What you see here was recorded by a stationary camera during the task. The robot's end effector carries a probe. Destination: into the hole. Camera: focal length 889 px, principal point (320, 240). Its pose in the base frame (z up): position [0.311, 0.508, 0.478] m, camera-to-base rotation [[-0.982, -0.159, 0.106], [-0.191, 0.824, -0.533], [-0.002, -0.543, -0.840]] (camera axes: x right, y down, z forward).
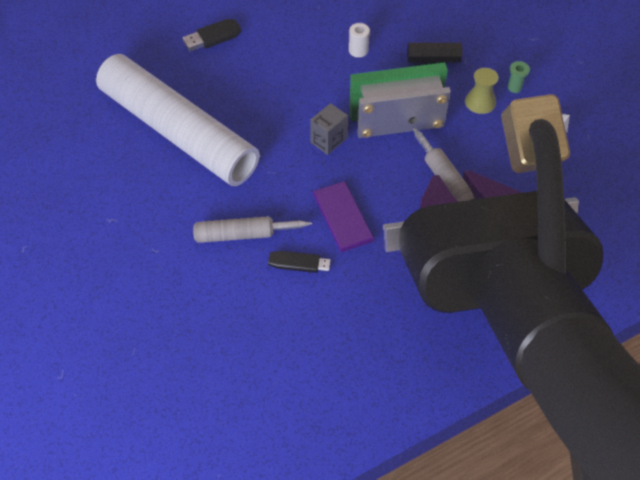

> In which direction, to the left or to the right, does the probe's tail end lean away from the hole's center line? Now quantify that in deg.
Right, 17°

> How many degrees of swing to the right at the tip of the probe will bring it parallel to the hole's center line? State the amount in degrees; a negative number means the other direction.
17

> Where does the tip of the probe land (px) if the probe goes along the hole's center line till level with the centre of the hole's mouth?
(412, 125)

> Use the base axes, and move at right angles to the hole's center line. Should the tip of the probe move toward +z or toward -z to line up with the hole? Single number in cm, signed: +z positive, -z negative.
0.5

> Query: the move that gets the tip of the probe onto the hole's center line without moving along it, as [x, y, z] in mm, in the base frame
[-0.1, 0.0, 5.1]

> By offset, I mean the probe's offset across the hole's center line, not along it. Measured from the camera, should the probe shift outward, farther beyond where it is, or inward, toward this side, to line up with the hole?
Inward

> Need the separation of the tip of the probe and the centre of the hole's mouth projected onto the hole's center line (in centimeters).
0.2 cm

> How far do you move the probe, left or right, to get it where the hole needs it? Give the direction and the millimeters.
1 mm right

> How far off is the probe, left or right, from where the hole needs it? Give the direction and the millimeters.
1 mm left

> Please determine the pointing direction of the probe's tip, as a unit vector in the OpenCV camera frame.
[-0.45, -0.75, 0.49]

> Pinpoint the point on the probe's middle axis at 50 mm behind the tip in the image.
(451, 180)

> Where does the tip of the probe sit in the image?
(413, 127)

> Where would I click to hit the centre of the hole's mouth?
(413, 120)

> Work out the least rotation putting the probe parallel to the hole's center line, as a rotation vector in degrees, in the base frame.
[0, 0, -17]

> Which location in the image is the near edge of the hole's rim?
(412, 117)

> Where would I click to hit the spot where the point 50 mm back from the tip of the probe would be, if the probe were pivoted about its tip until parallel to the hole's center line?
(430, 185)
